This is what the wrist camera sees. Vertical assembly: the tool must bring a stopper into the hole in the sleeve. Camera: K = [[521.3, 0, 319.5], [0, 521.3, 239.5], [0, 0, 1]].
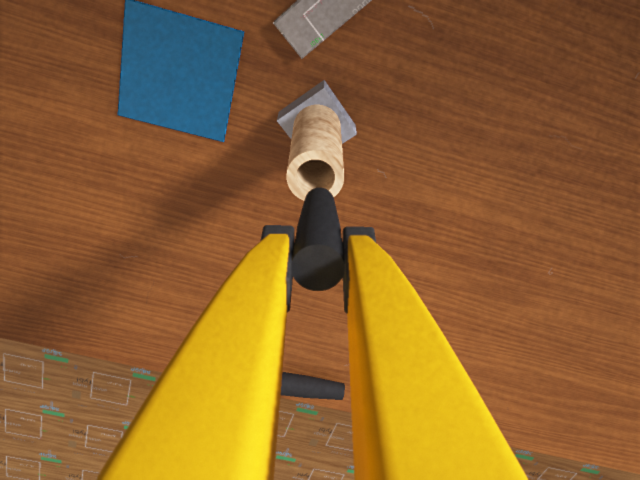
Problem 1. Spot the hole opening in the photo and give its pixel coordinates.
(315, 177)

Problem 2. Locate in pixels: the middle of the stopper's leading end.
(319, 201)

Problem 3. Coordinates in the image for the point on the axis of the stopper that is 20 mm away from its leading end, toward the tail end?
(318, 226)

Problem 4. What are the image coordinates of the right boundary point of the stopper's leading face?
(334, 201)

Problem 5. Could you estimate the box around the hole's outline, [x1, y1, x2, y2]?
[295, 159, 335, 195]

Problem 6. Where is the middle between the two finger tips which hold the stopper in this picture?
(318, 242)

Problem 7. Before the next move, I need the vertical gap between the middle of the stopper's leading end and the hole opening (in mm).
10

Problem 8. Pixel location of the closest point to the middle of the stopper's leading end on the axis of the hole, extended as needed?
(314, 190)

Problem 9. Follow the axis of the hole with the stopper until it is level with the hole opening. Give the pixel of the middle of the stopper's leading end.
(319, 188)

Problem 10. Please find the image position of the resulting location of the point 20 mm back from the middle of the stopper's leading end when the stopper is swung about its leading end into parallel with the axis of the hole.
(318, 232)

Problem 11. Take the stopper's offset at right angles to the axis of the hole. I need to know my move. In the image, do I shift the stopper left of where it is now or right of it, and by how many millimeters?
Left of it, 2 mm

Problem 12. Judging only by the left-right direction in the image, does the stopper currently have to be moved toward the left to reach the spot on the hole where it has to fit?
Yes

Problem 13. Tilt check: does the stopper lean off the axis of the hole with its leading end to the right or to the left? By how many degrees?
0°

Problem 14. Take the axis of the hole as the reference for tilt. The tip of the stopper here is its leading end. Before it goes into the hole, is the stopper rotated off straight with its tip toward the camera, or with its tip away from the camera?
It's rotated with its tip away from the camera.

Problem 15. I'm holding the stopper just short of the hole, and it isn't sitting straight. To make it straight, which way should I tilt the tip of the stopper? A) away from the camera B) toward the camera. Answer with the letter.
B

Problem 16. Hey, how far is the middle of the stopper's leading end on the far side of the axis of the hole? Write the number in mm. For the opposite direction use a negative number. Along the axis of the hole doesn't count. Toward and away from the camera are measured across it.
+4

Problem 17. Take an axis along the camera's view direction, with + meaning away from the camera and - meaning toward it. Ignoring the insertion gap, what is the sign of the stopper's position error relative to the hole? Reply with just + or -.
+
